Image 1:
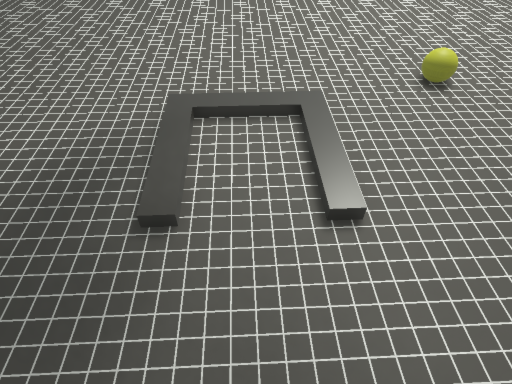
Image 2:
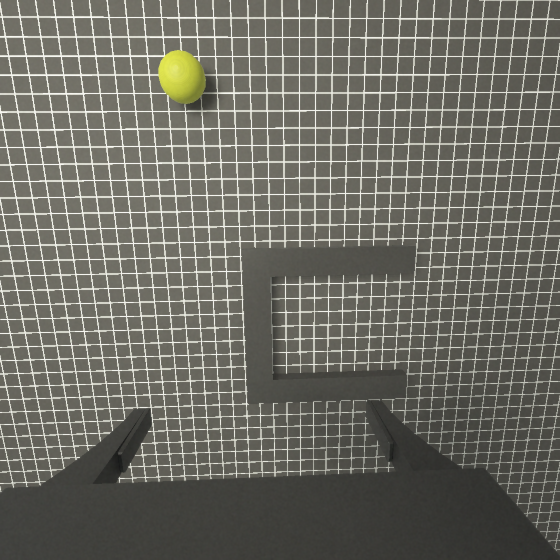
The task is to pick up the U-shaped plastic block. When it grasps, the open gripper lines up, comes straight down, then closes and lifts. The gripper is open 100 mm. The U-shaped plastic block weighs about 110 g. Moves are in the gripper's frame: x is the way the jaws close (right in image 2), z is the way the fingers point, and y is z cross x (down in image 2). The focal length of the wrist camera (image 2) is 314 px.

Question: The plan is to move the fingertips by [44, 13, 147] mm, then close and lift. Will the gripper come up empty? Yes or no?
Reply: Yes

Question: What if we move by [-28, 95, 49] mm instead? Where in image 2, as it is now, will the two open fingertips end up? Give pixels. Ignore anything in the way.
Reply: [149, 497] and [297, 491]

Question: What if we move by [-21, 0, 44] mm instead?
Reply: [143, 371] and [310, 366]

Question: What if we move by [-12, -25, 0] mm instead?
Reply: [119, 365] and [342, 358]

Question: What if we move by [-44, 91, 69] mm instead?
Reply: [136, 469] and [273, 464]

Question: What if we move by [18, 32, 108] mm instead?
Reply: [225, 368] and [346, 364]

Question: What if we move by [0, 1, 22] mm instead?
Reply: [167, 391] and [353, 385]

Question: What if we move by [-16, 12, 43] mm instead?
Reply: [153, 389] and [318, 384]
